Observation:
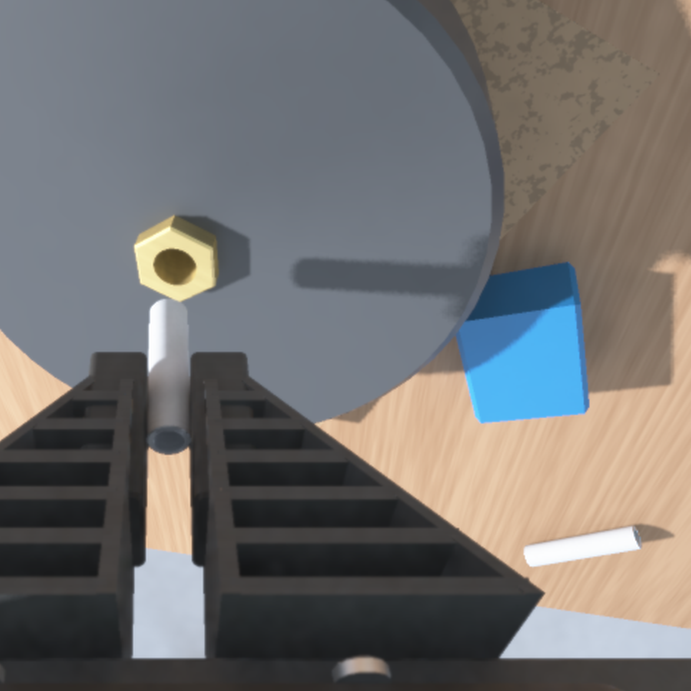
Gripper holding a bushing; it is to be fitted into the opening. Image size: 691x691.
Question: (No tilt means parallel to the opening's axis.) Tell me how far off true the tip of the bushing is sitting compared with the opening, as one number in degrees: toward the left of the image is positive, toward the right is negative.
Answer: 11°
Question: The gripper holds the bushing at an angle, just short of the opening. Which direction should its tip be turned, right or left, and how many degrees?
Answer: Right, 11 degrees
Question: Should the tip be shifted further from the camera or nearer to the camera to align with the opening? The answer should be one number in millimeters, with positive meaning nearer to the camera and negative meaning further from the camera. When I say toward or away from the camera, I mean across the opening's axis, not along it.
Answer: 2
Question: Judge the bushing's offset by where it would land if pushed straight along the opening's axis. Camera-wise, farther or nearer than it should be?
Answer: Farther
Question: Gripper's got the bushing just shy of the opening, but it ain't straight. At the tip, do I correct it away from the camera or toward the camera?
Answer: Toward
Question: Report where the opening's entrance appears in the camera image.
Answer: (174, 267)
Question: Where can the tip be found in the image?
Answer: (168, 313)
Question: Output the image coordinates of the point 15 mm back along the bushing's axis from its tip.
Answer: (168, 378)
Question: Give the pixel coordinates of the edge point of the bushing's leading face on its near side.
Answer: (173, 299)
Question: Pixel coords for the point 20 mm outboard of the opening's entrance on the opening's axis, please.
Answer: (149, 345)
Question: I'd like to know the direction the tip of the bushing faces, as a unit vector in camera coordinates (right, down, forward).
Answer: [0.00, -0.72, 0.69]
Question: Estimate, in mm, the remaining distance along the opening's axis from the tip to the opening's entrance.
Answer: 9 mm
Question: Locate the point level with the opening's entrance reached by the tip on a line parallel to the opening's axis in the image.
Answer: (179, 280)
